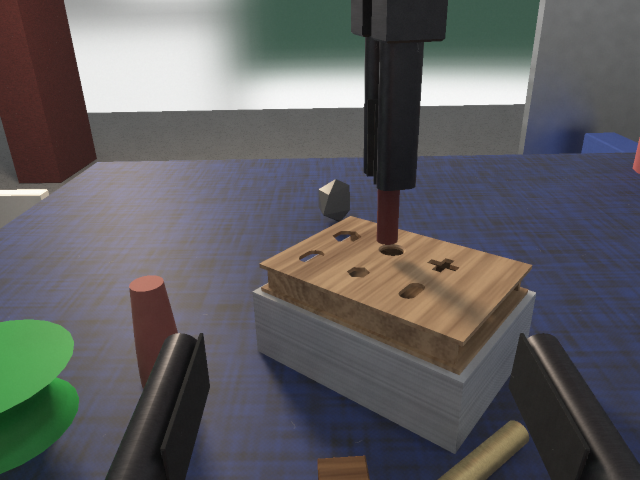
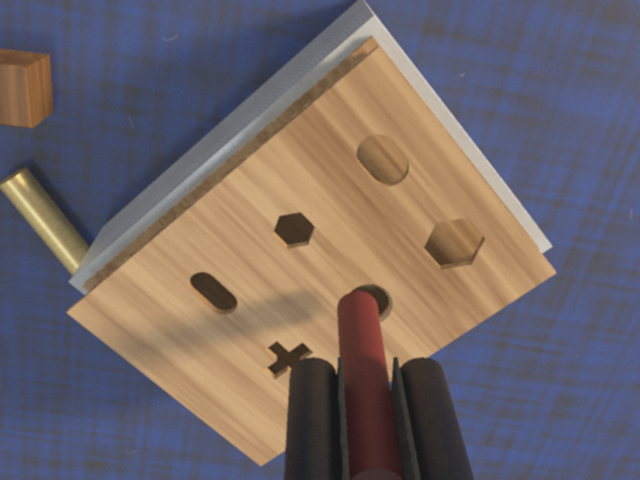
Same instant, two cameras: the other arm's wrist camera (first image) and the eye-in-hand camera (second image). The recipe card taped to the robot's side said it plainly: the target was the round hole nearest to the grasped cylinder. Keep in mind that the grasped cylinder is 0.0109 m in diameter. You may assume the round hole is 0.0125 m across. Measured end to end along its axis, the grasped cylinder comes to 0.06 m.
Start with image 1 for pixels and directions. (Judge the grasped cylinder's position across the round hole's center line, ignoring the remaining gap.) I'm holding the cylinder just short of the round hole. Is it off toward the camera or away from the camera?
It's off toward the camera.

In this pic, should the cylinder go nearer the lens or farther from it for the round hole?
Farther
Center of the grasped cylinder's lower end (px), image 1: x=387, y=240
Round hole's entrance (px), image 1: x=392, y=249
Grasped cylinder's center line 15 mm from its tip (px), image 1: x=388, y=213
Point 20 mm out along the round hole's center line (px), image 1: x=393, y=214
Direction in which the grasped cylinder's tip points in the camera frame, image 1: [0.03, 0.90, 0.44]
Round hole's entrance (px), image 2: x=367, y=305
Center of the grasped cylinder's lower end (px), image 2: x=357, y=308
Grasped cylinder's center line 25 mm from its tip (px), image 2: x=363, y=367
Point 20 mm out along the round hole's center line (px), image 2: x=374, y=349
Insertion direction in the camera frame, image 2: [-0.02, -0.46, 0.89]
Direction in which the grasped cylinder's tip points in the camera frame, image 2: [0.00, -0.46, 0.89]
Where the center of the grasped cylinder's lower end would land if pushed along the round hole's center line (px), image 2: x=355, y=293
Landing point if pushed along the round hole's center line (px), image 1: x=386, y=253
